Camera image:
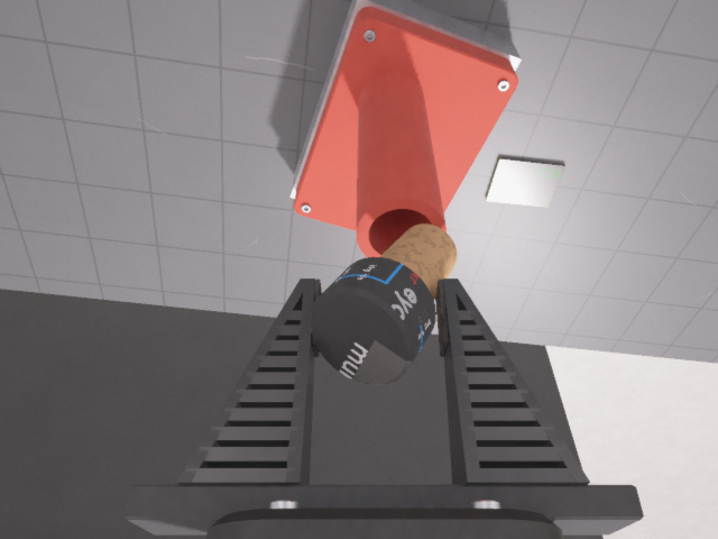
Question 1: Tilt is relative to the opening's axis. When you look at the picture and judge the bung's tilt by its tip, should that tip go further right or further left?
The tip should go further left.

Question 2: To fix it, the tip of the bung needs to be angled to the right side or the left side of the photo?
It needs to be angled to the left side.

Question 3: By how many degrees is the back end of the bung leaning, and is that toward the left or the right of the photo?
24°, toward the left.

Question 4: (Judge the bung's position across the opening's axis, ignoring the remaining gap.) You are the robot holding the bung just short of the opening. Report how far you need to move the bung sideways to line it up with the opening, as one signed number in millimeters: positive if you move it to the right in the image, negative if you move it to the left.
-7 mm

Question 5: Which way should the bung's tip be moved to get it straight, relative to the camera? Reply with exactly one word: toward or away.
toward

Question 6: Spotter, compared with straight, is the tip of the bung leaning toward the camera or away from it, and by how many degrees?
Away from the camera, 16°

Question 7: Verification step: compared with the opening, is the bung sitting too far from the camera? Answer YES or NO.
YES

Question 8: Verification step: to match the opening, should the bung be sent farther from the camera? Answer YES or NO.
NO

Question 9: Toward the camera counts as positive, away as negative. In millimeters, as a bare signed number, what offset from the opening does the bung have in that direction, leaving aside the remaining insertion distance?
-3
